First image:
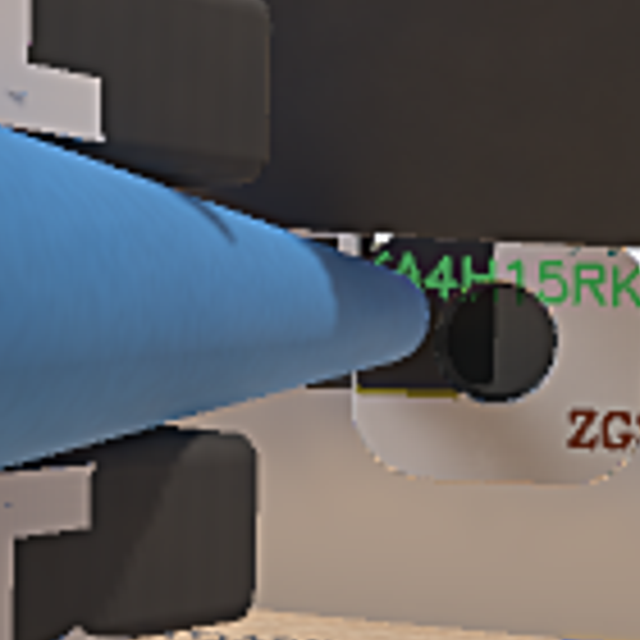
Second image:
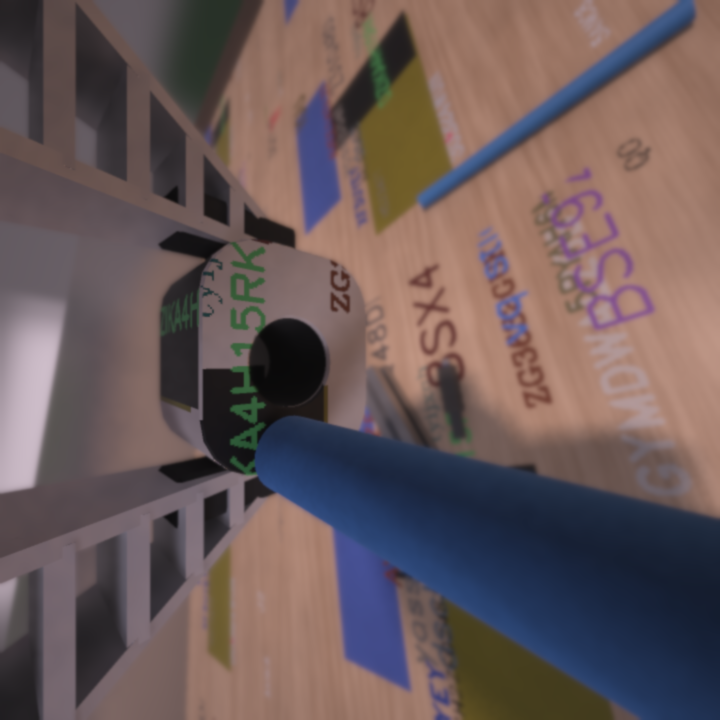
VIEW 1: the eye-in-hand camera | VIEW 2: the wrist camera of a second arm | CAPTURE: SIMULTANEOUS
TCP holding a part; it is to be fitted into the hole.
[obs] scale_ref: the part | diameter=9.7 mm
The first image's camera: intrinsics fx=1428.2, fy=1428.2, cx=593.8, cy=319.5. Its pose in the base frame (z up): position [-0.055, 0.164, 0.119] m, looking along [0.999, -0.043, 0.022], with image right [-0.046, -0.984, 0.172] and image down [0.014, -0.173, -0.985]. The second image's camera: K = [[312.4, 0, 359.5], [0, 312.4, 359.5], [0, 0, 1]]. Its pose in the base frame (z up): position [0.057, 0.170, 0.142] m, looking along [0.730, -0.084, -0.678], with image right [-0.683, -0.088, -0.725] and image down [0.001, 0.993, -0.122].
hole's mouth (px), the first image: [496, 342]
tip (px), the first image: [381, 315]
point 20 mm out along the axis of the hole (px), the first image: [491, 344]
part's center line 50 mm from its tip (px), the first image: [302, 312]
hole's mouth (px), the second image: [293, 362]
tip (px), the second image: [289, 452]
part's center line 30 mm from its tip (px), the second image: [544, 557]
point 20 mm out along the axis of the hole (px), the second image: [404, 363]
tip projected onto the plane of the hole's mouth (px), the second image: [279, 448]
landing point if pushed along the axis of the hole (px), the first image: [384, 316]
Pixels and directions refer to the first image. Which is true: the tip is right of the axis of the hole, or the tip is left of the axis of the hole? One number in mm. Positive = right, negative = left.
-11.7
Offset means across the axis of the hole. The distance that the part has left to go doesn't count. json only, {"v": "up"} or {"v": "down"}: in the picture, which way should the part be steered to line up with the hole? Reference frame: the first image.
{"v": "down"}
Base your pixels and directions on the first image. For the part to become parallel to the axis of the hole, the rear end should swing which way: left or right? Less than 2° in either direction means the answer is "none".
none
